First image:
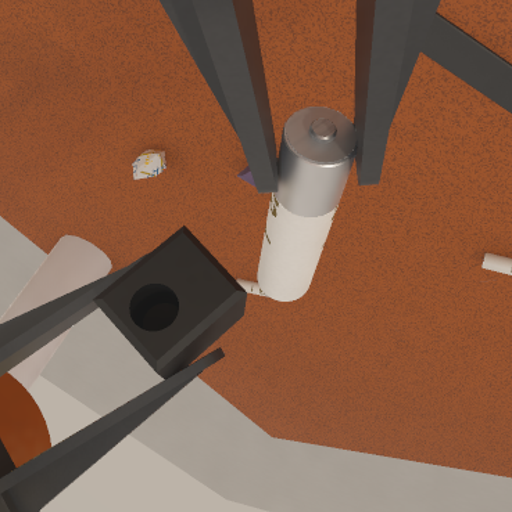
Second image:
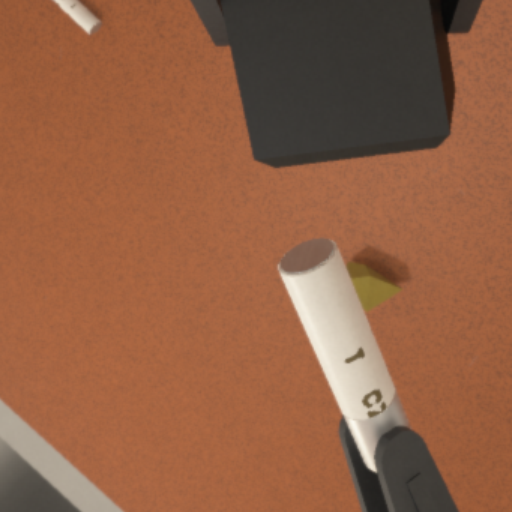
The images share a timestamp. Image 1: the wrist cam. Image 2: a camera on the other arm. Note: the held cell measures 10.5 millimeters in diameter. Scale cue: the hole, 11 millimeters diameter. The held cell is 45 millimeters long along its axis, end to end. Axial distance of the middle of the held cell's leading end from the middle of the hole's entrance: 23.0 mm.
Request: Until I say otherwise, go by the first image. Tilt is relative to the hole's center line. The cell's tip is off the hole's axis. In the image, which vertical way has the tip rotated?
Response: Down

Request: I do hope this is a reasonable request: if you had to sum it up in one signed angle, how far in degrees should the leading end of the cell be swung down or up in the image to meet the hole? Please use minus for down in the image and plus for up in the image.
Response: +12.4°

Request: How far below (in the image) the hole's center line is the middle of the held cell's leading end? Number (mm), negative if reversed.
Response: -2

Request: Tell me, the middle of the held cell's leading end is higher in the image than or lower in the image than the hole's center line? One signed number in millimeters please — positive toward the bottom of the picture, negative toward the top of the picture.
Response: -2

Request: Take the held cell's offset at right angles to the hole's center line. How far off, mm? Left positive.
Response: -27 mm

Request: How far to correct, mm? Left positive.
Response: 27 mm

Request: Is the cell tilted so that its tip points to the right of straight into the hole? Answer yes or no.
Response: no

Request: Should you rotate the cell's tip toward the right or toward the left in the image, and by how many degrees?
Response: Toward the right, 1.6°

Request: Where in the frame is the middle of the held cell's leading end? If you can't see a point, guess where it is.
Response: (283, 277)

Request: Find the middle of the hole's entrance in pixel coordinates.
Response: (154, 307)

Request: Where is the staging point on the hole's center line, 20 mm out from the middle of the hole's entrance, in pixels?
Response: (142, 287)

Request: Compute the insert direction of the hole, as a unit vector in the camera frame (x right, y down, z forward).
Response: [-0.10, 0.30, 0.95]

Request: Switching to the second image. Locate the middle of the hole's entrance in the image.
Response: (365, 141)

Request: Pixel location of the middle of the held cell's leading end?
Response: (306, 254)

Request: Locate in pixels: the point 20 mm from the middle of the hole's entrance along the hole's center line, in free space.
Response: (392, 290)

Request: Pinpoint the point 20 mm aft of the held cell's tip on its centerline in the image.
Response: (346, 348)

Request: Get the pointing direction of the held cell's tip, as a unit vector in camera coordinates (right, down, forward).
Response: [-0.34, -0.89, -0.29]

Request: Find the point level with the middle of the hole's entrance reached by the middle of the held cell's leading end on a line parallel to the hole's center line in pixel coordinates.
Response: (280, 121)

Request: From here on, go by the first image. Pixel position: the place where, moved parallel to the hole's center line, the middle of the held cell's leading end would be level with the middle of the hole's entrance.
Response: (275, 301)

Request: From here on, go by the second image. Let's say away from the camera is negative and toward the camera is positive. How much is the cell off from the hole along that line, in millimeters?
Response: -25 mm

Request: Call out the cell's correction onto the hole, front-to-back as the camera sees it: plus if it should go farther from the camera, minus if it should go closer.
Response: -25 mm

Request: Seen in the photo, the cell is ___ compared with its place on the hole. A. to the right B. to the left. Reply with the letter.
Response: B
